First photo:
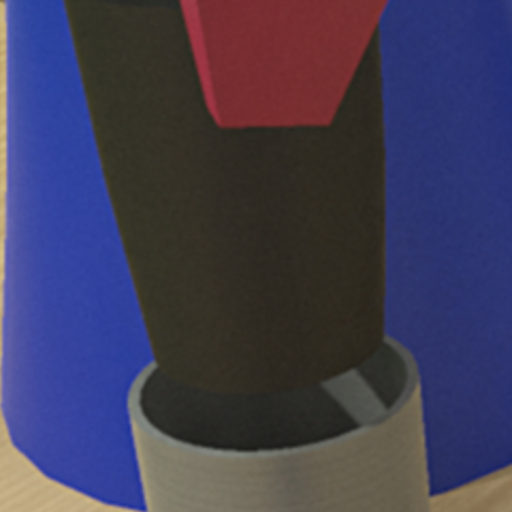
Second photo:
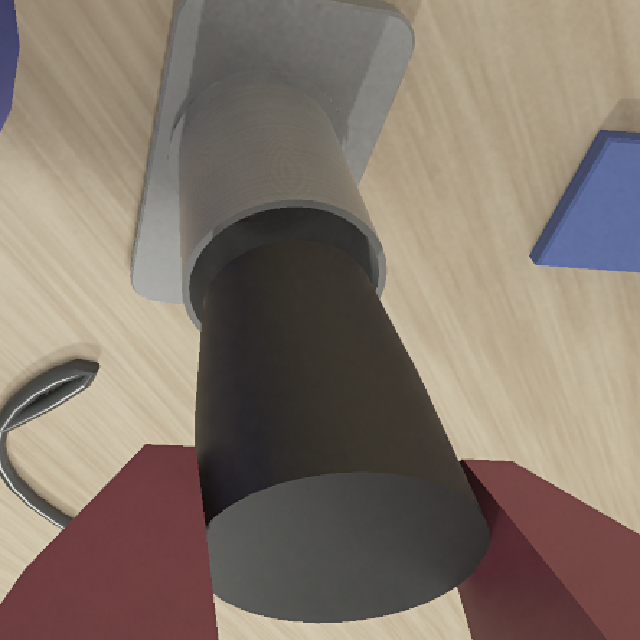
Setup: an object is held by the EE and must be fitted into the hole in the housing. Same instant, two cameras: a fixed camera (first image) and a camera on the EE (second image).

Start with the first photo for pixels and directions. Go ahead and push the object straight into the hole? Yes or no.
Yes. It's lined up and straight, so push it straight in.
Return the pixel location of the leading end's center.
[269, 337]
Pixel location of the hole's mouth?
[274, 383]
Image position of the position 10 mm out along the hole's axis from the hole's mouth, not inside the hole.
[263, 304]
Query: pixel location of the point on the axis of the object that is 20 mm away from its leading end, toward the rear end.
[247, 169]
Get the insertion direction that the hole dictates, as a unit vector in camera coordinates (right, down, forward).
[0.03, 0.85, 0.53]
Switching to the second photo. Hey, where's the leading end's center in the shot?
[285, 308]
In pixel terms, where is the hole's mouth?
[282, 286]
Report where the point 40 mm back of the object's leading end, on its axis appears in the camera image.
[333, 540]
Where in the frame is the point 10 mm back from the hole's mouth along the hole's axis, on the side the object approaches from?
[291, 328]
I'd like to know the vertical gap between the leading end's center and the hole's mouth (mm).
6 mm
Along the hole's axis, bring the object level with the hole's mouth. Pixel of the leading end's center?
[281, 286]
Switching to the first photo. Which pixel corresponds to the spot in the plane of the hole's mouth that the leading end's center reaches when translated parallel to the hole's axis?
[275, 382]
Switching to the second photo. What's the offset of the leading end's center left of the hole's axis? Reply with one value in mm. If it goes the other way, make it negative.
0
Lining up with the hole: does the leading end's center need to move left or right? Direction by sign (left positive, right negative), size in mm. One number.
0
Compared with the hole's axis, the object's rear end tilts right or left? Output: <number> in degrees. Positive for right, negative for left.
-0.1
